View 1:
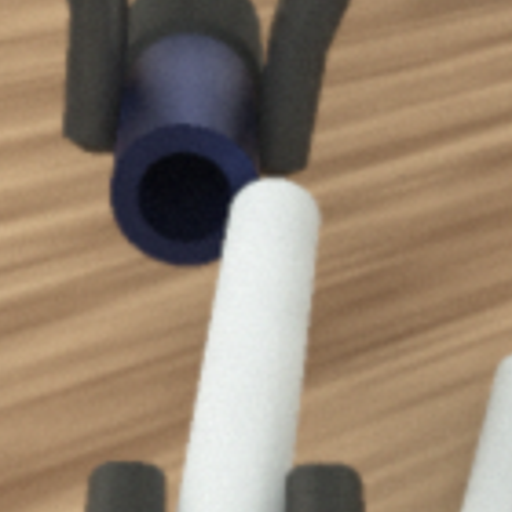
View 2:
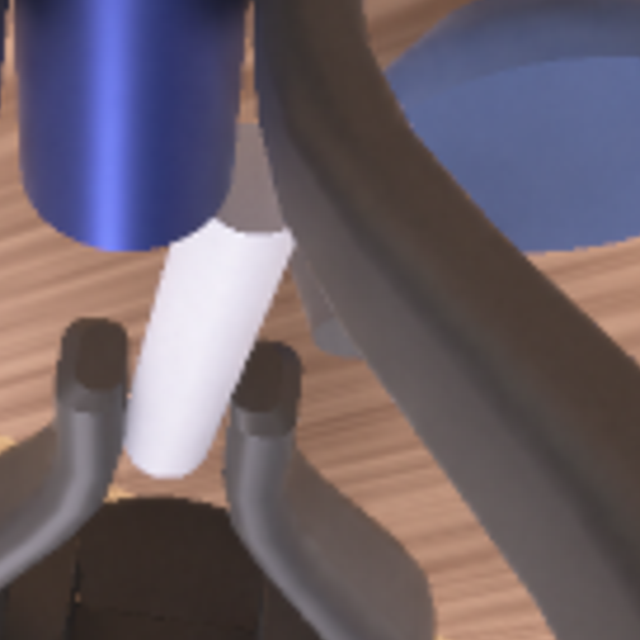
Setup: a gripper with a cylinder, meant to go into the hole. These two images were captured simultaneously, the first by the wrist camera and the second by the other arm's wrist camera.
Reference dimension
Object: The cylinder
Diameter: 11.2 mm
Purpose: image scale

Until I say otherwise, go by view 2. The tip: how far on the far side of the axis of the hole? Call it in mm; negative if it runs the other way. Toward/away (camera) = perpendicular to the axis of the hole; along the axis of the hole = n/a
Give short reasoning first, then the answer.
View 2: tip at [253, 177], hole at [126, 164]
View 1: tip at [275, 217], hole at [185, 198]
Let g be the gap along the axis, d the offset away from view 2's camera, and s the offset to the right in view 2
s ≈ 11.3 mm
In view 2 it looks 0.9 mm out along the axis: 0.64 g - 0.77 d + 0.05 s = 0.9
In view 1 it looks 1.6 mm out along the axis: 0.41 g + 0.91 d + 0.01 s = 1.6
Solving: g = 1.6 mm, d = 0.9 mm
Answer: 0.9

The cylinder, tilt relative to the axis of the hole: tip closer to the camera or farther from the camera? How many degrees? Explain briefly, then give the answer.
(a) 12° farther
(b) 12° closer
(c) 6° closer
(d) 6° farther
Tip at [253, 177]
50 mm back along its center line: [184, 379]
If it were straight, that would be at [224, 468]
The difference has a component of 79.4 px farther from the camera
At about 7.96 px/mm, that's 79.4 / 7.96 = 10.0 mm
Its back end leans asin(10.0 / 50) = 12° that way, so its tip points closer to the camera
Answer: b

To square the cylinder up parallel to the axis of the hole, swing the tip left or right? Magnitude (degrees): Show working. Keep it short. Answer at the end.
Tip at [253, 177]
50 mm back along its center line: [184, 379]
If it were straight, that would be at [224, 468]
The difference has a component of 44.1 px left
At about 8.97 px/mm, that's 44.1 / 8.97 = 4.9 mm
Its back end leans asin(4.9 / 50) = 6° that way, so its tip points right
Answer: 6° left

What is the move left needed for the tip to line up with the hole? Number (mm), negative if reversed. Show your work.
Tip at [253, 177], hole at [126, 164]
Gap along the axis ≈ 1.8 mm
Pushed straight in, it lands at [255, 164]
Its miss has a component of 128.2 px right
Scale that way ≈ 11.3 px/mm
Offset = 128.2 / 11.3 = 11.3 mm
Answer: 11.3
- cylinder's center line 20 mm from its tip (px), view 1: [260, 322]
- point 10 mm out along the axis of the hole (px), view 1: [183, 233]
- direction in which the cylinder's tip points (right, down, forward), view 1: [0.10, -0.78, 0.62]
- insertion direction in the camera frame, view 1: [-0.02, -0.65, 0.76]
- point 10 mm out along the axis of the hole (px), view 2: [125, 233]
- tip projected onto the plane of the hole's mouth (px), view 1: [274, 211]
